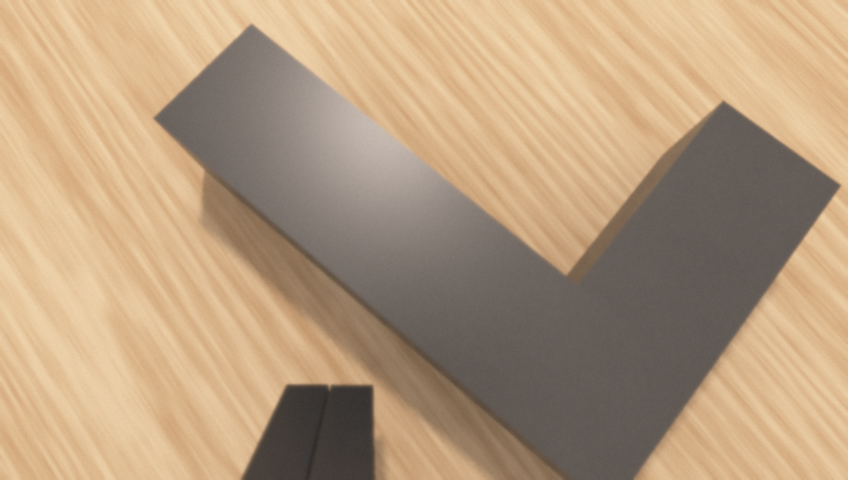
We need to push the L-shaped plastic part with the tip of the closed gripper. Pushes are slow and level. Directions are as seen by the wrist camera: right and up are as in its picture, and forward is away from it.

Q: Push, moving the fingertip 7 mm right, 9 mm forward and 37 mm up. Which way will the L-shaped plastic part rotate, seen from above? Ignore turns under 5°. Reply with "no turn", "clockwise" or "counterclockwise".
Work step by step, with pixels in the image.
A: The push goes from (332, 435) to (378, 199).
In the image, it goes mostly up.
The center of mass is at (496, 257).
The push's line passes left of the center of mass.
Pushing up, left of the center of mass, turns it clockwise.
Answer: clockwise

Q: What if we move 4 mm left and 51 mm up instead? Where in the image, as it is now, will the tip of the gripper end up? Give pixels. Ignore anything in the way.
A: (306, 106)
